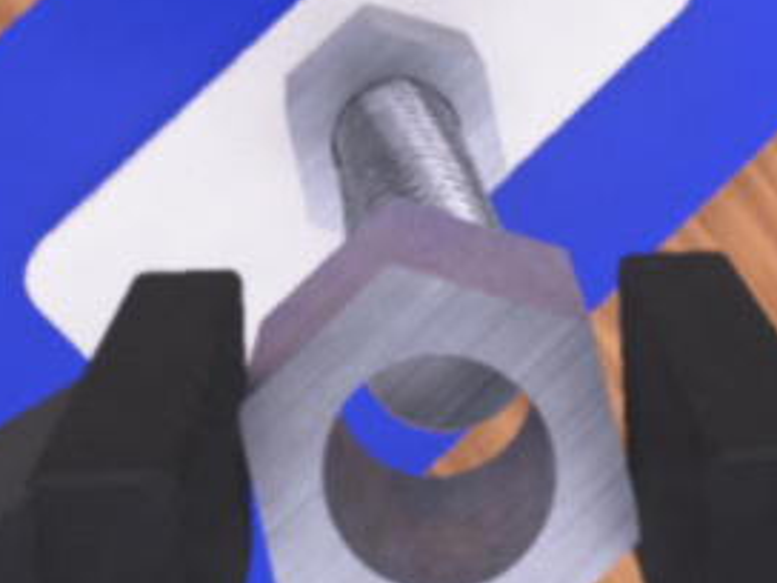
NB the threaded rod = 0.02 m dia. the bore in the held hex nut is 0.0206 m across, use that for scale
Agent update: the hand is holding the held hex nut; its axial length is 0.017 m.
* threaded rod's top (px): (450, 346)
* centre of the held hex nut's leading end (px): (433, 373)
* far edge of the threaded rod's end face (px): (469, 427)
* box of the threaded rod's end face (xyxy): [364, 261, 534, 430]
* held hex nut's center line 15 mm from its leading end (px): (438, 459)
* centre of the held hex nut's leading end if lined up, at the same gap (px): (455, 369)
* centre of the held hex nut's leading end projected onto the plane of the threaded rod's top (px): (428, 350)

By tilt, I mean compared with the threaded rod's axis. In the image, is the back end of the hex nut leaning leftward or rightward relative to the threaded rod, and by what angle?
Leftward, 5°

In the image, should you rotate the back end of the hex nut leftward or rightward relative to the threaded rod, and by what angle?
Rightward, 5°

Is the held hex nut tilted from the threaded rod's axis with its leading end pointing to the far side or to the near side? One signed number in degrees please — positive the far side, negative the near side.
+4
